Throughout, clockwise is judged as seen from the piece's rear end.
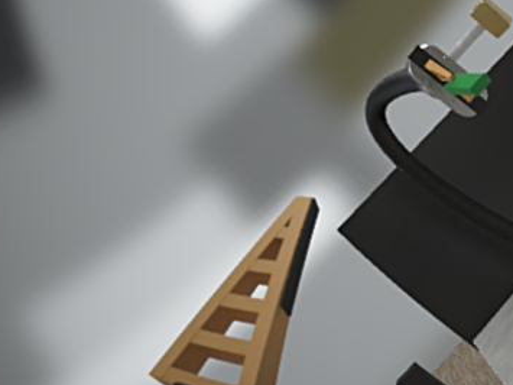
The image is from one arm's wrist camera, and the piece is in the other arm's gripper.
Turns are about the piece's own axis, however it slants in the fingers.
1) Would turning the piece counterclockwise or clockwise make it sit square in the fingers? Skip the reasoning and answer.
Clockwise
